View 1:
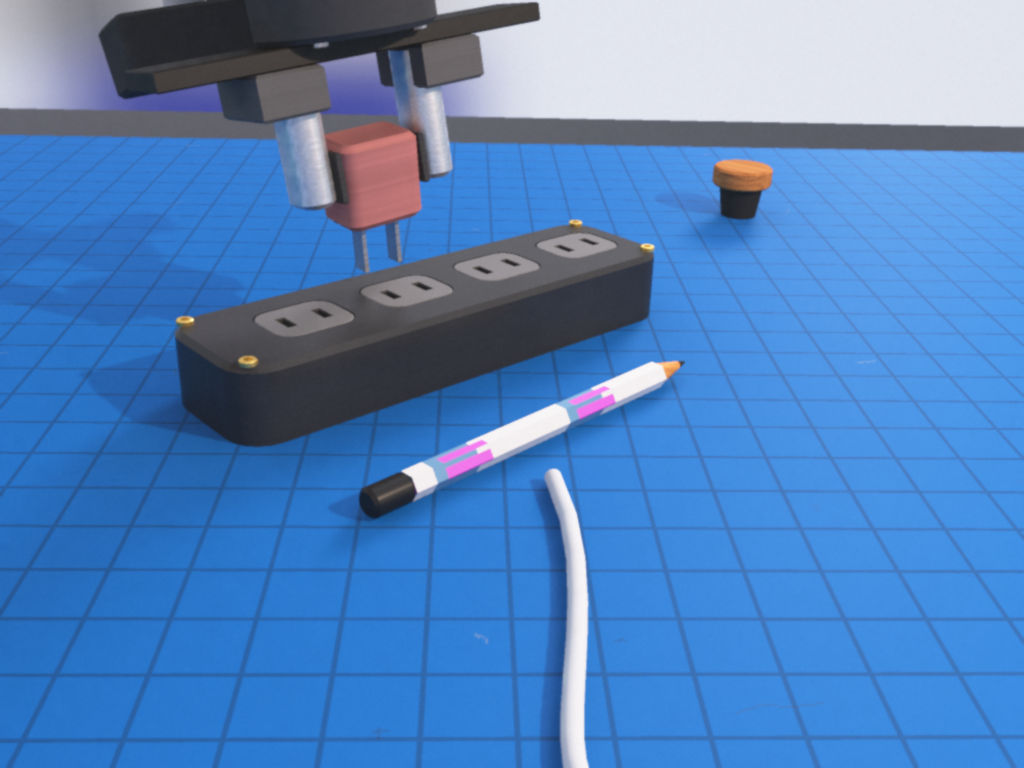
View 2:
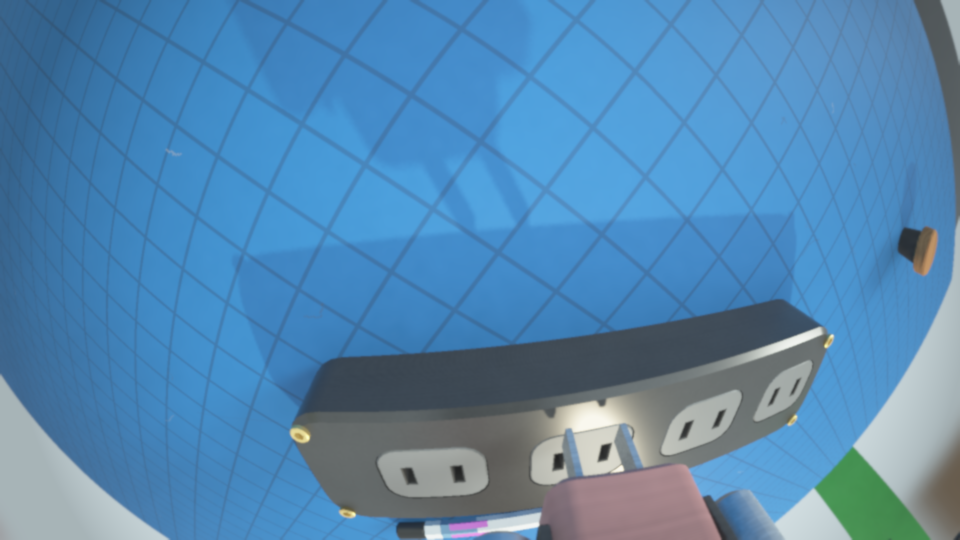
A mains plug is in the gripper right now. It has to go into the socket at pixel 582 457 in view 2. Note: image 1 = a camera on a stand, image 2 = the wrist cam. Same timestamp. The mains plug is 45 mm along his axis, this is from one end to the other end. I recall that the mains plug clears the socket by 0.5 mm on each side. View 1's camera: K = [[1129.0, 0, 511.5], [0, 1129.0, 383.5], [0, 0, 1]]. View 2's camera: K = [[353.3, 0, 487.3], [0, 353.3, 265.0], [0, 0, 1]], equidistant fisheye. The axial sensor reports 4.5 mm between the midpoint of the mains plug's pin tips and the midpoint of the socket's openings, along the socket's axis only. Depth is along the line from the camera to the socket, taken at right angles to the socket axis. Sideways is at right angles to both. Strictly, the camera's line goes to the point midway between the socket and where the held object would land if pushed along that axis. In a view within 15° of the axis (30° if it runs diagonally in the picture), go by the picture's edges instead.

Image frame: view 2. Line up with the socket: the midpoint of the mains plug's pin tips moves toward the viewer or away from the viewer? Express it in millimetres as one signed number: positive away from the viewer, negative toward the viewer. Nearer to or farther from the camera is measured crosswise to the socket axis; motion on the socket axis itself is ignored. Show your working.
View 2: leading end at [593, 434], socket at [582, 457]
View 1: leading end at [379, 265], socket at [406, 290]
Let g be the gap along the axis, d the offset away from view 2's camera, and s the offset to the right in view 2
s ≈ 4.7 mm
In view 2 it looks -4.2 mm out along the axis: 0.83 g + 0.56 d - 0.02 s = -4.2
In view 1 it looks 8.4 mm out along the axis: 0.94 g - 0.2 d + 0.29 s = 8.4
Solving: g = 4.5 mm, d = -14.0 mm
So: 14.0

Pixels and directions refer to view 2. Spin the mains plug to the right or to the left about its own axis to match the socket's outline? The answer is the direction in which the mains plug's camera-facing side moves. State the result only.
left

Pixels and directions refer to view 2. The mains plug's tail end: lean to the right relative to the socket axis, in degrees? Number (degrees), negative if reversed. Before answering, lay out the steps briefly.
Leading end at [593, 434]
20 mm back along its center line: [614, 506]
If it were straight, that would be at [623, 504]
The difference has a component of 8.6 px to the left
At about 5.28 px/mm, that's 8.6 / 5.28 = 1.6 mm
Its tail end leans asin(1.6 / 20) = 5° that way, so its leading end points to the right
So: -5

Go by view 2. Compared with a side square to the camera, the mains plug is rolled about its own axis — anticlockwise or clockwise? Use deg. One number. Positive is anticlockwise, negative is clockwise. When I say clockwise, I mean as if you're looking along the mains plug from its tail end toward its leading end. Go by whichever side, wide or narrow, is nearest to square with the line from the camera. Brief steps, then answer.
Across its leading end, its midline runs from [563, 436] to [622, 430]
Square to the camera, that would run from [563, 443] to [622, 423]
So it's rolled about 21° clockwise
So: -21
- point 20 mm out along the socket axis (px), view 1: [405, 231]
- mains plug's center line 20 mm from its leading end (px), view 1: [373, 208]
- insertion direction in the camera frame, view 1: [-0.02, 0.90, 0.43]
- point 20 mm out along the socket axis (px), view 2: [604, 519]
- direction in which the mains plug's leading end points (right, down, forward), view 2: [0.00, -0.37, 0.93]
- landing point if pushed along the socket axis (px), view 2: [587, 420]
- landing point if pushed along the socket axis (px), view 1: [379, 278]
